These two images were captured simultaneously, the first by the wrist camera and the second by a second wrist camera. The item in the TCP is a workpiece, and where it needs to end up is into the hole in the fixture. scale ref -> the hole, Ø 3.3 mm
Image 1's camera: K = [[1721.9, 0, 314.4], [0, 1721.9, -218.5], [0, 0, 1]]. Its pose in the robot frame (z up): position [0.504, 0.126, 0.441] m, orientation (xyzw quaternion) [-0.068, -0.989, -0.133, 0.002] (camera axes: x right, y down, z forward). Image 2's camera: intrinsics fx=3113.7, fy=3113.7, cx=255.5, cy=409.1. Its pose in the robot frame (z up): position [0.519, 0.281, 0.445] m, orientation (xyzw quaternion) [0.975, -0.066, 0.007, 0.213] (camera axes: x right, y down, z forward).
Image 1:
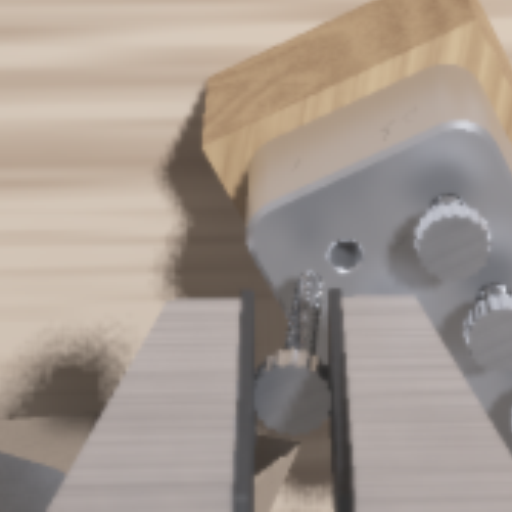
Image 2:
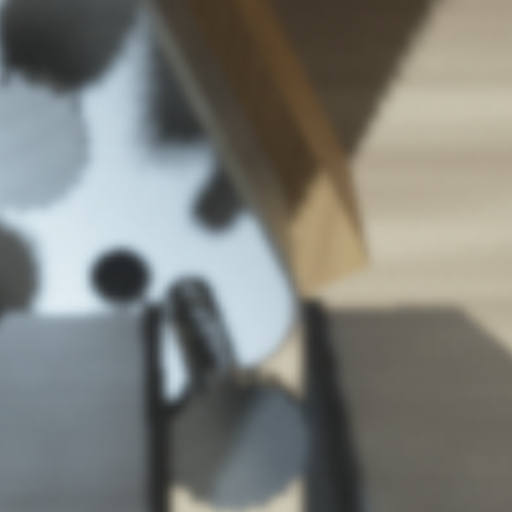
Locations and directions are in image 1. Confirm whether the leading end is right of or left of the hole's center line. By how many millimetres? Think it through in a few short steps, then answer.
Leading end at (310, 284), hole at (345, 255)
Gap along the axis ≈ 4.3 mm
Pushed straight in, it lands at (309, 261)
Its miss has a component of 36.3 px left
Scale that way ≈ 9.96 px/mm
Offset = 36.3 / 9.96 = 3.6 mm
Answer: left, 3.6 mm
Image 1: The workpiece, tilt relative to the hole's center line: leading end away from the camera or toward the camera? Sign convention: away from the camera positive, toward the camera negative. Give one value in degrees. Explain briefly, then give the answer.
If it were straight, the workpiece would be seen about 32° from end-on
It's seen about 31° from end-on
Its rear end leans 32 - 31 = 1° toward the camera, so its leading end points away from the camera
Answer: 1
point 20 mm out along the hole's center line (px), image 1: (354, 374)
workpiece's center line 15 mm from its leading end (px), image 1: (296, 374)
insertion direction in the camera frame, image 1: [-0.02, -0.26, 0.96]
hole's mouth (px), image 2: (120, 277)
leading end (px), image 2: (188, 296)
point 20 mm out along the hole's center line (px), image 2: (121, 431)
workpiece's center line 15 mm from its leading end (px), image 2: (227, 414)
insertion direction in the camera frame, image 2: [-0.04, -0.41, 0.91]
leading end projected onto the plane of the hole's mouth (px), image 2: (186, 267)
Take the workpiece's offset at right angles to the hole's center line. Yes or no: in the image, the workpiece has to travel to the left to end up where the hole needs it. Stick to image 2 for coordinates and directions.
Yes
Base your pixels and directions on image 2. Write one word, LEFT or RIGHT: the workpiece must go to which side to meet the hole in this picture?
LEFT
